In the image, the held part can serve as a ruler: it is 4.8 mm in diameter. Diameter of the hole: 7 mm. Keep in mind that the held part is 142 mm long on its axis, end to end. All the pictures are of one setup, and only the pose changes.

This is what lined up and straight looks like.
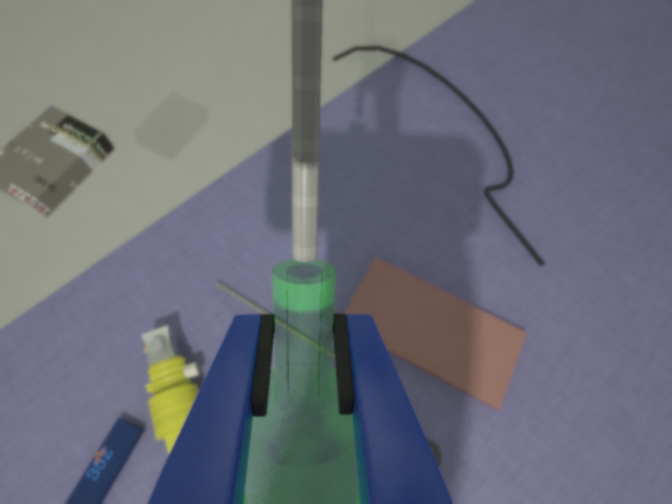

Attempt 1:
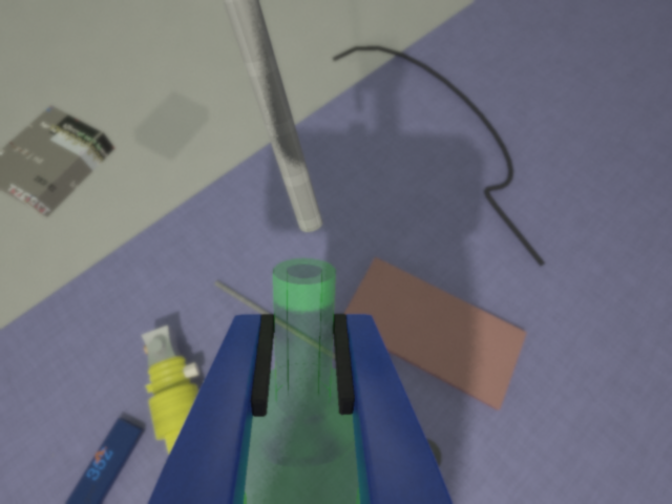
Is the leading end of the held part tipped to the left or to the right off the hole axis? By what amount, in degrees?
Right, 15°
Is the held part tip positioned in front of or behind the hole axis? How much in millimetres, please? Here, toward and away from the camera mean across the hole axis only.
Behind, 4.6 mm
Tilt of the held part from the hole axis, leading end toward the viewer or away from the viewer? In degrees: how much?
Away, 18°
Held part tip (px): (311, 224)
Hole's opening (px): (304, 270)
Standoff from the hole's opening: 7.9 mm

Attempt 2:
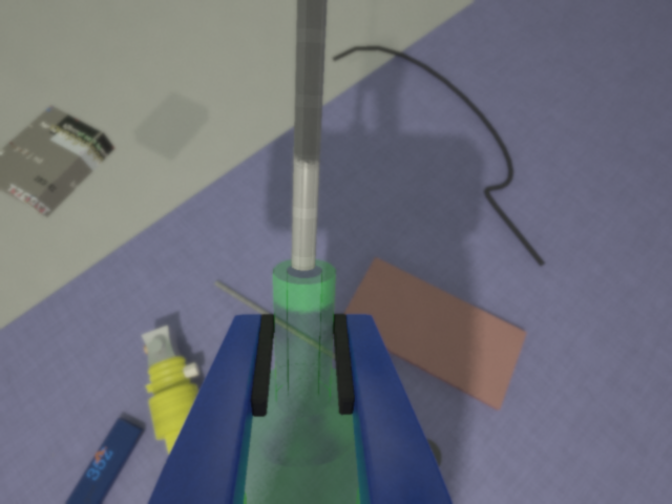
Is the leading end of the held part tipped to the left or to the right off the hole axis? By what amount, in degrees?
Left, 1°
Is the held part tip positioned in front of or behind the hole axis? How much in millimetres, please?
Behind, 1.9 mm
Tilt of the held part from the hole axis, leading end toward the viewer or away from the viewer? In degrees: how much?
0°
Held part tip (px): (303, 265)
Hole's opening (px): (304, 270)
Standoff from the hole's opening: 0.2 mm

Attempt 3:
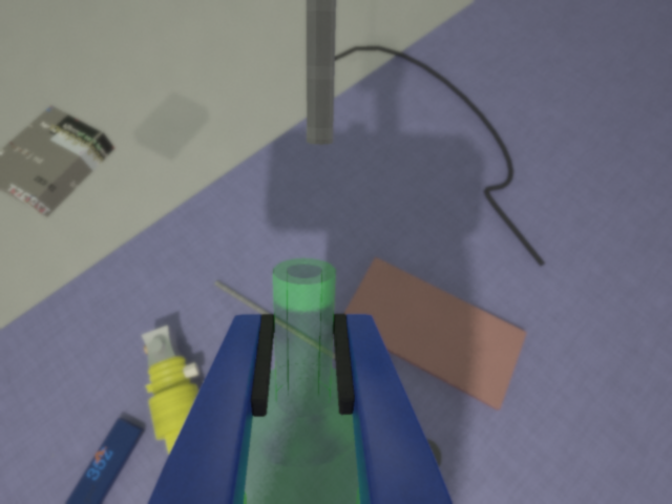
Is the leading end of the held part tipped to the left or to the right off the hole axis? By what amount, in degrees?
Right, 1°
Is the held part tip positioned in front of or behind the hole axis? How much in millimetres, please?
Behind, 2.9 mm
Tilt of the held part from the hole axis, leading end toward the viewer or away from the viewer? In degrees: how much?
Away, 3°
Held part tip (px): (319, 142)
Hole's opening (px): (304, 270)
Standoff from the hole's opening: 23.9 mm

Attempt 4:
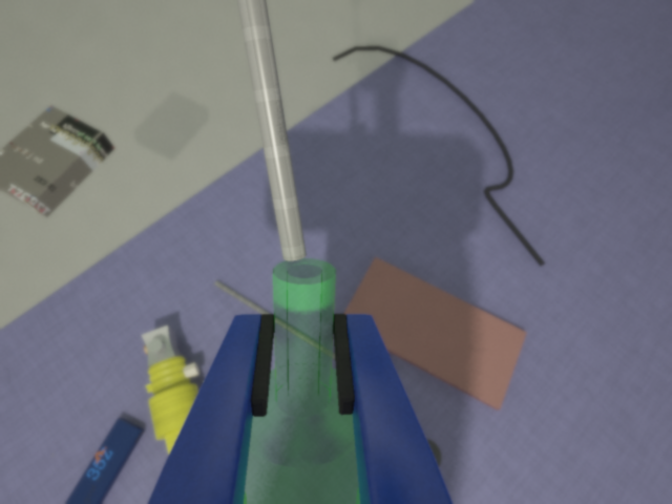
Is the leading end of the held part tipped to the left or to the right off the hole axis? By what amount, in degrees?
Right, 9°
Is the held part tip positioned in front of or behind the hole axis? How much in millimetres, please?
Behind, 4.3 mm
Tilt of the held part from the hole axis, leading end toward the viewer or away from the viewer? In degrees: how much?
Toward, 3°
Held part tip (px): (294, 256)
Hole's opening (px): (304, 270)
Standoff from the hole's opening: 1.1 mm

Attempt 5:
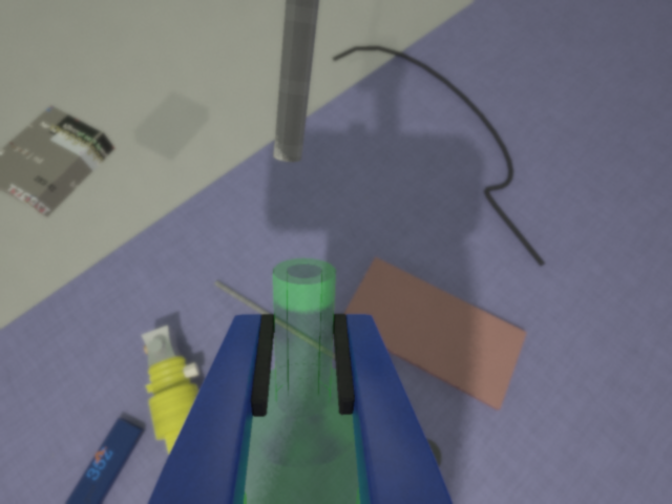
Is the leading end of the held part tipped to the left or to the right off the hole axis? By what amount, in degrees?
Left, 6°
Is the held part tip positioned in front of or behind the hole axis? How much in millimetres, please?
In front, 2.1 mm
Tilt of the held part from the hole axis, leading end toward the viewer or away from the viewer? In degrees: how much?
Away, 7°
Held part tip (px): (287, 157)
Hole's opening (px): (304, 270)
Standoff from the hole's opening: 21.9 mm

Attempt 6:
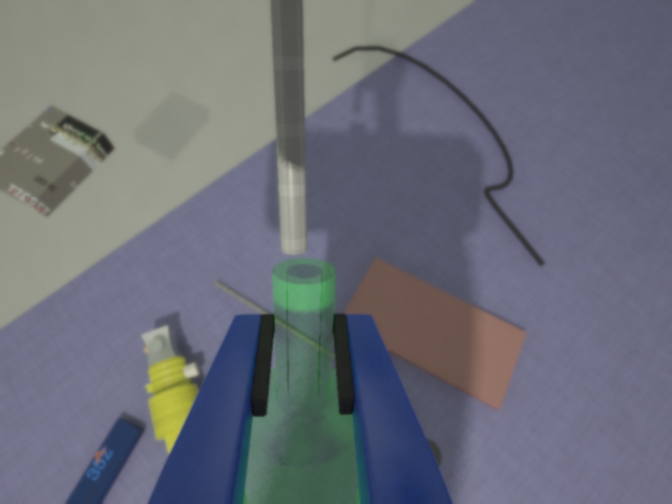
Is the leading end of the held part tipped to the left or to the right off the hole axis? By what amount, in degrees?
Right, 2°
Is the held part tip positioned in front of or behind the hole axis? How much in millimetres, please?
In front, 3.0 mm
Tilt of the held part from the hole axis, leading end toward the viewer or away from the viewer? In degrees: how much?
0°
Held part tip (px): (294, 249)
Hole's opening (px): (304, 270)
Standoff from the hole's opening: 5.6 mm
